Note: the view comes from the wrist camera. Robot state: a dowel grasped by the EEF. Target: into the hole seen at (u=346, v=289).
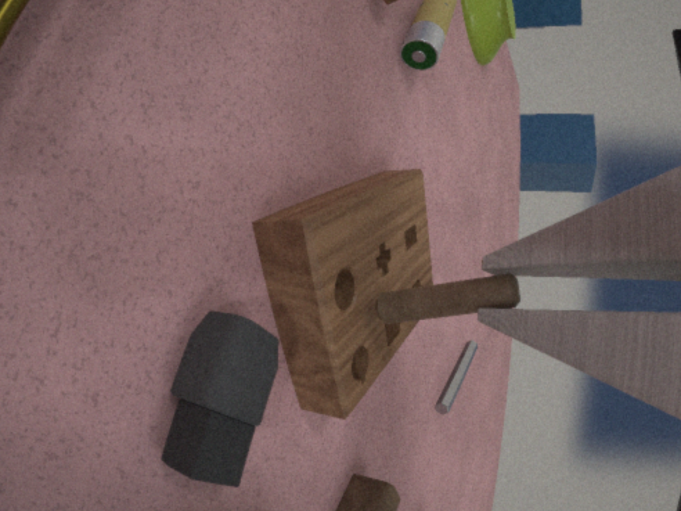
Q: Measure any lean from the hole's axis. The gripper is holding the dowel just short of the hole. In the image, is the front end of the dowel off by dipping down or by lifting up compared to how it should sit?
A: down
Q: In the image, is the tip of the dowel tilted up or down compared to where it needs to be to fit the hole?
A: down
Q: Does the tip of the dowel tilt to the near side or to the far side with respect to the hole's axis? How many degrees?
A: 1 degree to the near side
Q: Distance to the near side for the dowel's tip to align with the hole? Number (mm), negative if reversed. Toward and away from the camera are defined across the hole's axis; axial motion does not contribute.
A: 14
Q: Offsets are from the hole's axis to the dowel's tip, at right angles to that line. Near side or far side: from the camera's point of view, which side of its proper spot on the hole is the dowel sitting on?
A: Far side
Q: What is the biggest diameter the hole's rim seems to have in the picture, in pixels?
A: 42
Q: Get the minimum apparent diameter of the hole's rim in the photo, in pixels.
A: 21
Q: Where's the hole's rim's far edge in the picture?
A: (356, 290)
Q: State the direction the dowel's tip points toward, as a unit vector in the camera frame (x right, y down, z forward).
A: [-0.93, 0.14, 0.33]
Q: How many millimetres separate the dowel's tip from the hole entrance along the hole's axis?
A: 3 mm
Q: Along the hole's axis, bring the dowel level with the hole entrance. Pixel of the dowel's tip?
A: (369, 308)
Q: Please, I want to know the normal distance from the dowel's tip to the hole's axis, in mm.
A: 15
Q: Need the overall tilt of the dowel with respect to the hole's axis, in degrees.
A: 11
